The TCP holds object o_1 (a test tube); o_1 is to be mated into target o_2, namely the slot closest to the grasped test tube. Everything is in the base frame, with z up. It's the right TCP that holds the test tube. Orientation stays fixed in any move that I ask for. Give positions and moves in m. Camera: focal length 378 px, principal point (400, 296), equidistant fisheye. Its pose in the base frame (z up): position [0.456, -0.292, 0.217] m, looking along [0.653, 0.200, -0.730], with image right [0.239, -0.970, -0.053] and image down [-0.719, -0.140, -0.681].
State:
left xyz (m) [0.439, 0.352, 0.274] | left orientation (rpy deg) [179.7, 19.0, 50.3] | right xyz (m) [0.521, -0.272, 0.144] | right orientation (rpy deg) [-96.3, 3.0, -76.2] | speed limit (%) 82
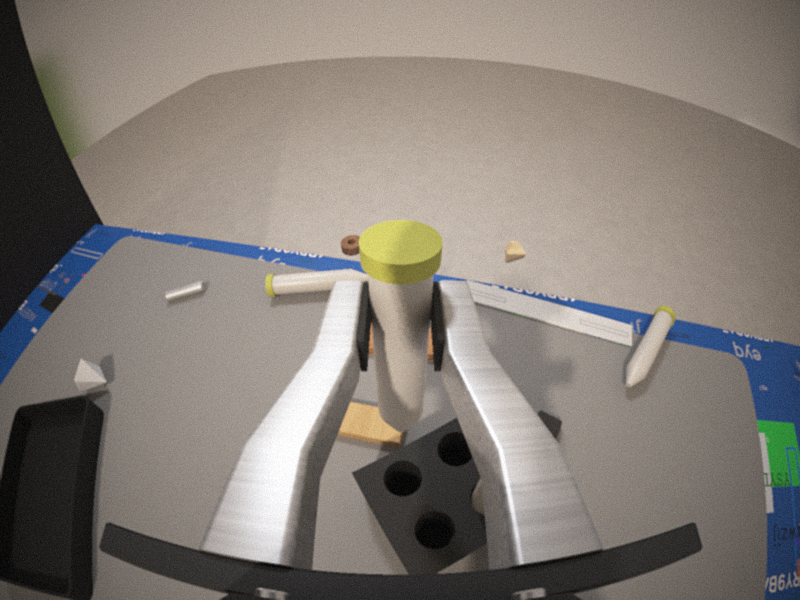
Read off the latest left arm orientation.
[179.7, 19.0, 50.3]
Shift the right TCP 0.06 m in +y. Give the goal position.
[0.521, -0.212, 0.144]
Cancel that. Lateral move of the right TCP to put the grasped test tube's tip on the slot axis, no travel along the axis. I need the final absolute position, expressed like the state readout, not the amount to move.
[0.511, -0.273, 0.144]
